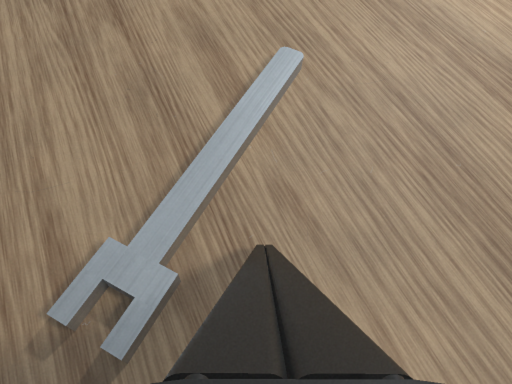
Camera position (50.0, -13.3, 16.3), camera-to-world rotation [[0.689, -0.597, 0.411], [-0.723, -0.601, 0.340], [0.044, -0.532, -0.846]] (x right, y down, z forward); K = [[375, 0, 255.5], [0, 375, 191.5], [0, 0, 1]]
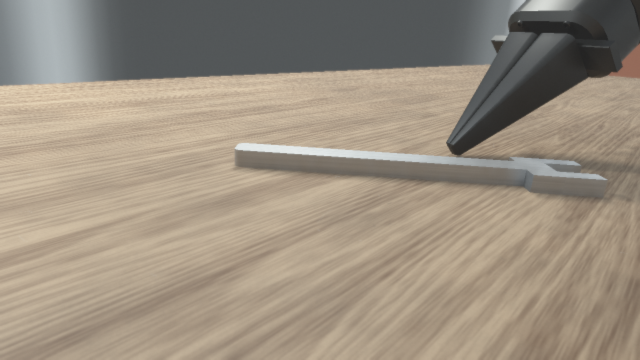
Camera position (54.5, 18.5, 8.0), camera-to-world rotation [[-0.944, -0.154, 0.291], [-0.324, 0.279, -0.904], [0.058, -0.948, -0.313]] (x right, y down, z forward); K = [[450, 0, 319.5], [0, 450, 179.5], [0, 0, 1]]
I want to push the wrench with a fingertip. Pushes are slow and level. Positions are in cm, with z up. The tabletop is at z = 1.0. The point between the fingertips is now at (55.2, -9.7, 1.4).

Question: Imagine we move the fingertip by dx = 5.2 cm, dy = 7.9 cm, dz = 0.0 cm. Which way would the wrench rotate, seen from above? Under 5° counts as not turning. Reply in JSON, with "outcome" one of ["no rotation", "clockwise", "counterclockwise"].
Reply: {"outcome": "counterclockwise"}

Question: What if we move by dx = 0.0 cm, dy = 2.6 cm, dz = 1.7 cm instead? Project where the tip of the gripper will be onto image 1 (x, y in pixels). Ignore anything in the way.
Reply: (220, 197)

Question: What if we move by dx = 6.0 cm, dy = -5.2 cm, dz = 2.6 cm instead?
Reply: (471, 212)

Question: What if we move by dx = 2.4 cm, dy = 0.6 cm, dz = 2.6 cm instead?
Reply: (297, 178)

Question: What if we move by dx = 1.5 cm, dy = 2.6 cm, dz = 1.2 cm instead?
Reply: (247, 181)
